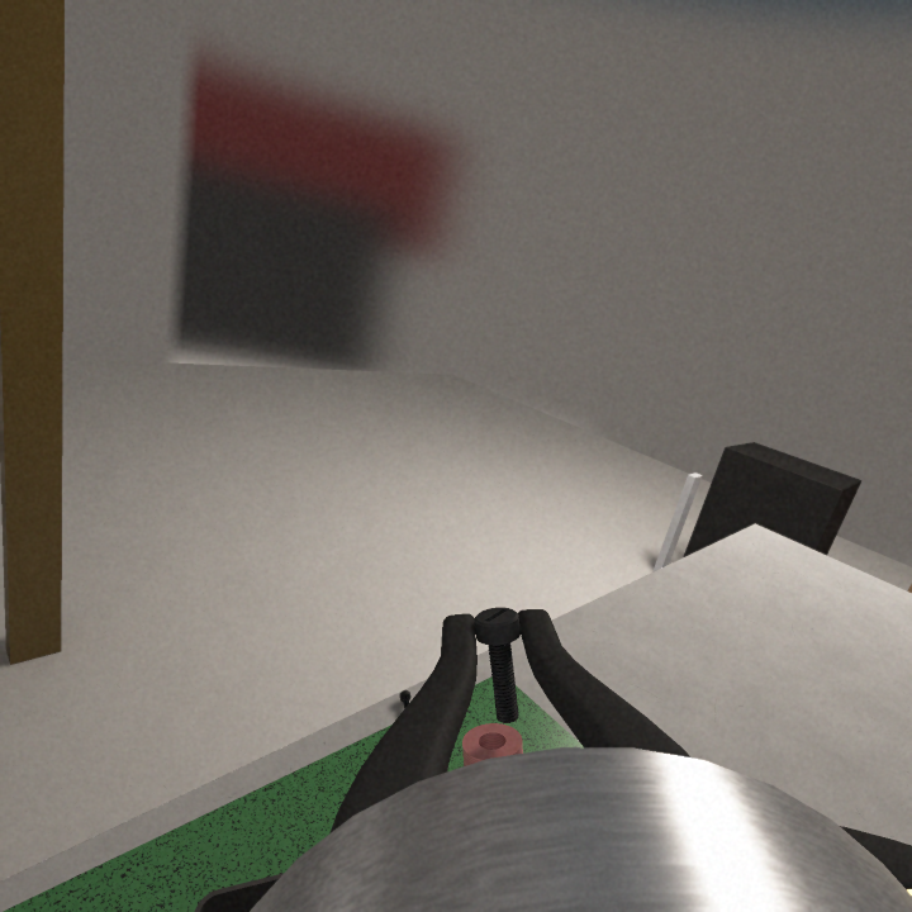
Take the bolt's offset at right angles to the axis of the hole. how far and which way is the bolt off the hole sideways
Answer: 3.7 mm right

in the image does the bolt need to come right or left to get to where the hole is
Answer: left

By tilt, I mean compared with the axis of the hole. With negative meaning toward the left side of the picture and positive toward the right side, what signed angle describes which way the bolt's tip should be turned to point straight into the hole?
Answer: -3°

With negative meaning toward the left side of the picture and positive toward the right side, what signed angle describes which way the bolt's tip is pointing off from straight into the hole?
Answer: +3°

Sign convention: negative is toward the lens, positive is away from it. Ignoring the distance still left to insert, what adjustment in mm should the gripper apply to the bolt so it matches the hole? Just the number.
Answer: -2.3

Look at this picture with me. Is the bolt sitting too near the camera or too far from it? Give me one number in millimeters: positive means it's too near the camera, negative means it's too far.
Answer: -2.3 mm
